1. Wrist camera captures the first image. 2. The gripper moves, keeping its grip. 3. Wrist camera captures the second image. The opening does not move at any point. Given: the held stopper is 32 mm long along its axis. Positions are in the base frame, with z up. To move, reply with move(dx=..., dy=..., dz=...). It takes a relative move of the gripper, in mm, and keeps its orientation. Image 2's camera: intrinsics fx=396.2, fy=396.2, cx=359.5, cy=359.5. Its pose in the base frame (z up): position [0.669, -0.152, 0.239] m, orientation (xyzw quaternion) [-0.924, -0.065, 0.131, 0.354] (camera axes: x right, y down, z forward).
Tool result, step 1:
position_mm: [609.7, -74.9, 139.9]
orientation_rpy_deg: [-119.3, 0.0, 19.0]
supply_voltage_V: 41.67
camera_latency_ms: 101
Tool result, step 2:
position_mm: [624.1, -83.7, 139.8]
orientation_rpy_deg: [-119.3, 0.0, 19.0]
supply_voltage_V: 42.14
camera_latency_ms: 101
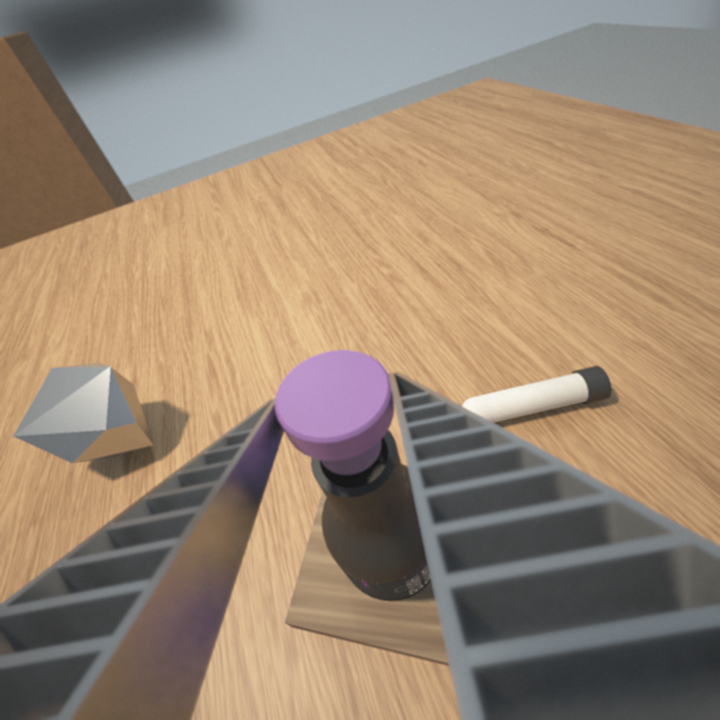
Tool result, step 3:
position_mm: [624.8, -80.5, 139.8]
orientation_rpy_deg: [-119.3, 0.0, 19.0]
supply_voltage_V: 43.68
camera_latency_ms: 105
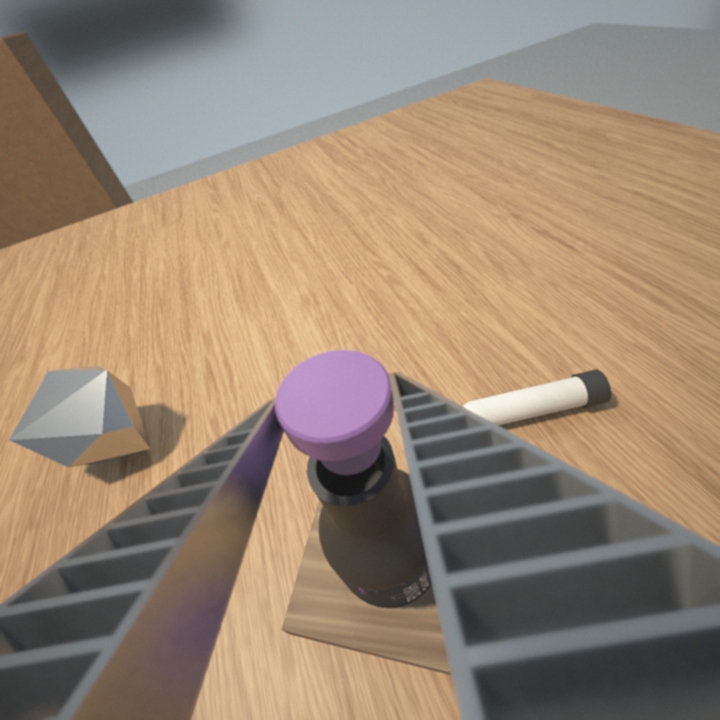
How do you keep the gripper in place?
move(dx=0.0, dy=0.0, dz=0.0)
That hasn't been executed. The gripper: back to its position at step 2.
move(dx=-0.7, dy=-3.2, dz=0.0)
